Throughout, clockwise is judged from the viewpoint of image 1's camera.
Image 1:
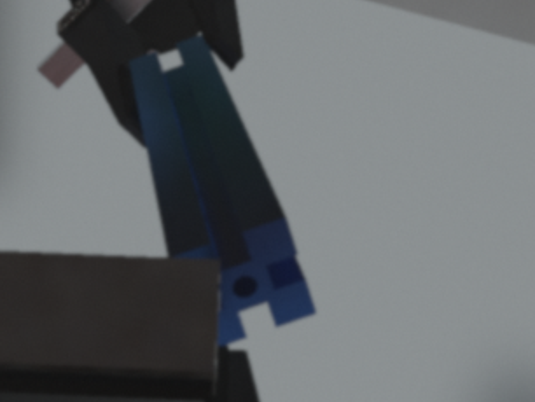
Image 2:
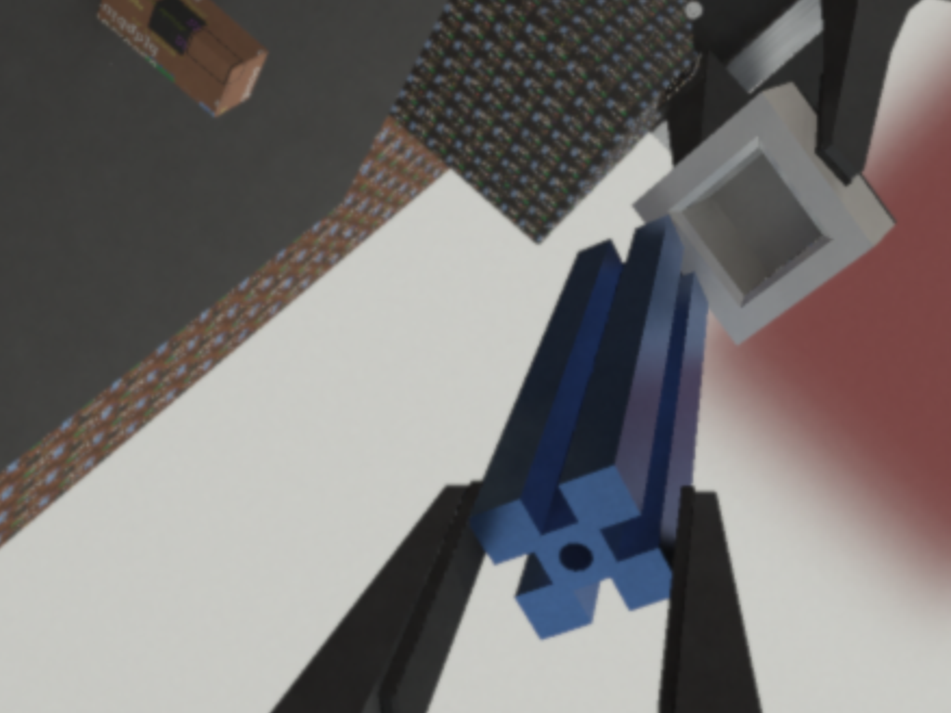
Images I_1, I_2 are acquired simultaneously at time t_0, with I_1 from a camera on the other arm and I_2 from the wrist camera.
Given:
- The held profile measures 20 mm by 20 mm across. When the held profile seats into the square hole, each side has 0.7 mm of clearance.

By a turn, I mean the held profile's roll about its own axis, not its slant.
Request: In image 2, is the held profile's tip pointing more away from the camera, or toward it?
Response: Away
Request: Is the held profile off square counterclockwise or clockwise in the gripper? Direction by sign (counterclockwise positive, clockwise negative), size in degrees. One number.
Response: -24
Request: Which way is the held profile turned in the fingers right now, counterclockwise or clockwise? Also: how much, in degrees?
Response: Clockwise, 24 deg
